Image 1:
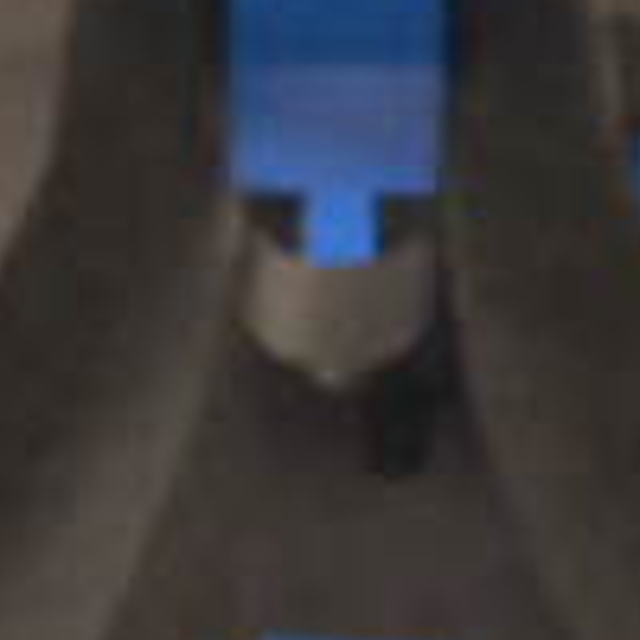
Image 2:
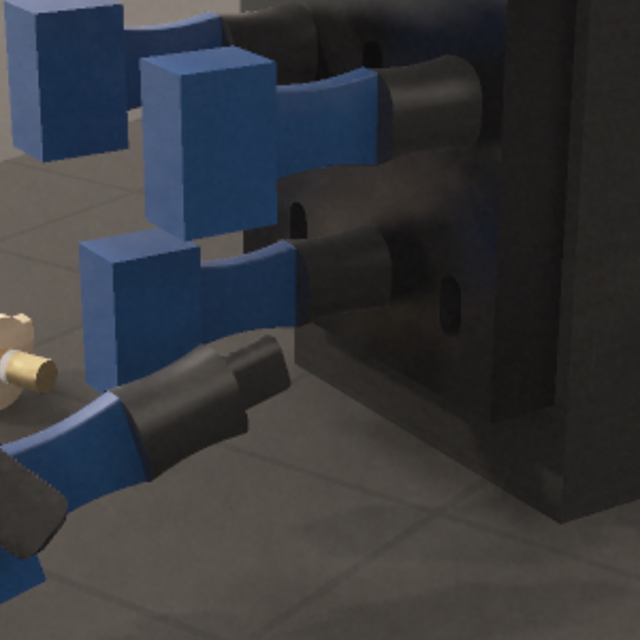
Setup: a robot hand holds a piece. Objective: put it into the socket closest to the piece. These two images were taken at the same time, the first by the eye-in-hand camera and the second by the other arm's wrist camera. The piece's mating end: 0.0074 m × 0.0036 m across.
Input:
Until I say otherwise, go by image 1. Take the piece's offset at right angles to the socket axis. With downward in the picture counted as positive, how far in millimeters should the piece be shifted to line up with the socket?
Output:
+0.8 mm
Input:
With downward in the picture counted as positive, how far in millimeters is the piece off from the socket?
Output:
-0.8 mm
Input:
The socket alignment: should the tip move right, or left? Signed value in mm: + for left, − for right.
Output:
-2.6
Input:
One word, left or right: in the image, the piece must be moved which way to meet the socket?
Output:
right
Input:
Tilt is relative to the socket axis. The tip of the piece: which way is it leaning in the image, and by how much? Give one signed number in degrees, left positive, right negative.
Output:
2.5°
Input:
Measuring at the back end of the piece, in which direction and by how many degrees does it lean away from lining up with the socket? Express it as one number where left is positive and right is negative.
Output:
-2.5°
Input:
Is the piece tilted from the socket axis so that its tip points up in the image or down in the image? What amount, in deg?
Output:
down, 14.1°
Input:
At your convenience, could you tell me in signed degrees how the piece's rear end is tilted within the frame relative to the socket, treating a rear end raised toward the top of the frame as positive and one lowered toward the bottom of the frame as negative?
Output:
+14.1°
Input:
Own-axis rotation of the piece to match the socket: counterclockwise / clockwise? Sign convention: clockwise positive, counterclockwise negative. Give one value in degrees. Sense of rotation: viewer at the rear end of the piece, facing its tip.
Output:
3.2
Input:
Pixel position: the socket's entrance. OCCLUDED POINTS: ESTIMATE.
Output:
[397, 414]
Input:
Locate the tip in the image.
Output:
[338, 327]
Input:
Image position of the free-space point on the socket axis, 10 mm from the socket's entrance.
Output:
[393, 389]
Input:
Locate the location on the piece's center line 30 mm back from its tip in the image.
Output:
[338, 76]
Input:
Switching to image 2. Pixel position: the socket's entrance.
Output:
[450, 306]
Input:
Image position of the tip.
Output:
[279, 361]
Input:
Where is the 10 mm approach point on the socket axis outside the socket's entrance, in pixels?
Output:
[386, 321]
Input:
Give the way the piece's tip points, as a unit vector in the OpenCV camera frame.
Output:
[0.82, -0.42, 0.39]
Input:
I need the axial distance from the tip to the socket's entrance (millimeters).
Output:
27.4 mm
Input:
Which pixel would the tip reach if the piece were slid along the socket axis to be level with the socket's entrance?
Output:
[462, 317]
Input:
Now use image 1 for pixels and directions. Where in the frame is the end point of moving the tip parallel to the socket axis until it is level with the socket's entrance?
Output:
[357, 401]
